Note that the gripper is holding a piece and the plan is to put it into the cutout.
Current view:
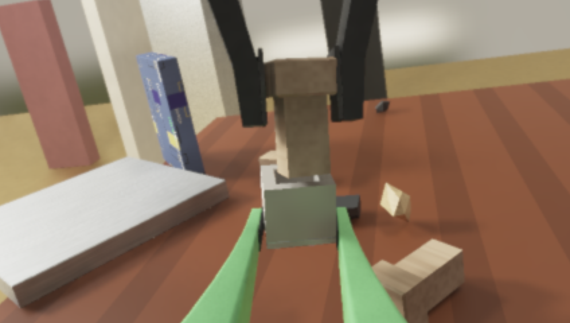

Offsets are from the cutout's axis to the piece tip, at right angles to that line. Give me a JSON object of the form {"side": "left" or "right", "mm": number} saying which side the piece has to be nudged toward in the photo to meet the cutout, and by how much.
{"side": "left", "mm": 3}

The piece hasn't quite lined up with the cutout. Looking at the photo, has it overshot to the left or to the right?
It has overshot to the right.

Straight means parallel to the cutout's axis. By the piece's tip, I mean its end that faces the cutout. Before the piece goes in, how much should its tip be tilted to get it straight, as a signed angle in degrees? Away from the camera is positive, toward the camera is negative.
+11°

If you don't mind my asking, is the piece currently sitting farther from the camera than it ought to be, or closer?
closer

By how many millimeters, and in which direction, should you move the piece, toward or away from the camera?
7 mm away from the camera

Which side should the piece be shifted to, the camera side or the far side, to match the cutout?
The far side, 7 mm.
